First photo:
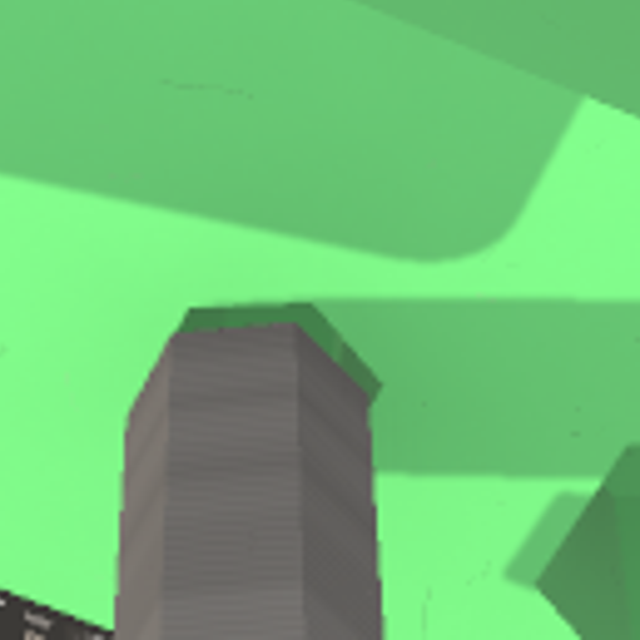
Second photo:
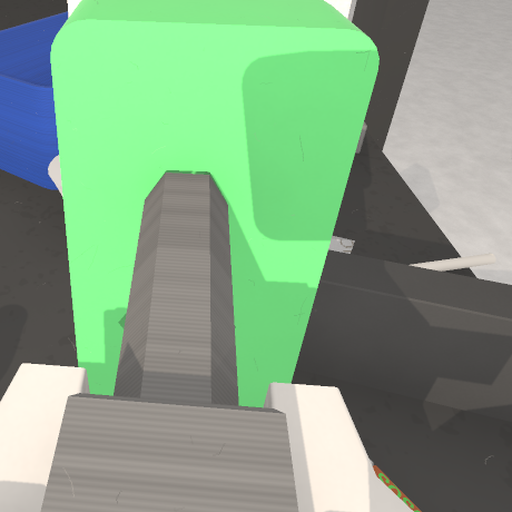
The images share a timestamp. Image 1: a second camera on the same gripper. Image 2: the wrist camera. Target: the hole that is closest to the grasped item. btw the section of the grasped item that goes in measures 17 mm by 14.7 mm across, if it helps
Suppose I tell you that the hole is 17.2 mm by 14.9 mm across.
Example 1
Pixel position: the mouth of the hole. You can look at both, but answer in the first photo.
(261, 390)
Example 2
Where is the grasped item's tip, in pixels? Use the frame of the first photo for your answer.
(246, 395)
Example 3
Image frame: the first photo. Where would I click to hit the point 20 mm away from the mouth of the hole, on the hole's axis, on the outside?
(246, 632)
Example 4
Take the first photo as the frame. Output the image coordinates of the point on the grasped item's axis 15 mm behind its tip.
(247, 585)
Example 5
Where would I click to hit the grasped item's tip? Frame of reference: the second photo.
(186, 199)
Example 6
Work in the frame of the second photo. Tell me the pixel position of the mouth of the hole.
(185, 201)
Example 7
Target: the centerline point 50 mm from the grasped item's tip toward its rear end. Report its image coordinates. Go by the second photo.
(172, 461)
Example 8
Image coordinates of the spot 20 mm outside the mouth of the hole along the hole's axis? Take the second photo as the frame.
(188, 268)
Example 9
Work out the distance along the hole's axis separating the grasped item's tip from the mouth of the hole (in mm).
1 mm
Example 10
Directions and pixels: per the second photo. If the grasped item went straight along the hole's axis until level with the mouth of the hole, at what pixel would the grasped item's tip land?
(186, 197)
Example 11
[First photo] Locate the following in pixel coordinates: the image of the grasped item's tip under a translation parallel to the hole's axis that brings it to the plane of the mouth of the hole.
(247, 385)
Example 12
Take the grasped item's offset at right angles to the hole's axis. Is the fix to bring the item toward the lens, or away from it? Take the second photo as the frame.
Away from the lens, 1 mm.
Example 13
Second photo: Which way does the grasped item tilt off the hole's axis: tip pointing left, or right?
Right
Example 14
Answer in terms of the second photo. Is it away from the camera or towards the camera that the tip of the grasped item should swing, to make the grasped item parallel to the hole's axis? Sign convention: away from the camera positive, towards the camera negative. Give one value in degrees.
+4
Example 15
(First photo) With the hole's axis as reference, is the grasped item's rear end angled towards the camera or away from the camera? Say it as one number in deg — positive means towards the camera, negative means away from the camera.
-4
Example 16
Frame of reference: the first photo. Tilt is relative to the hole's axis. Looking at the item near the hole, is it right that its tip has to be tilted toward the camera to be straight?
No
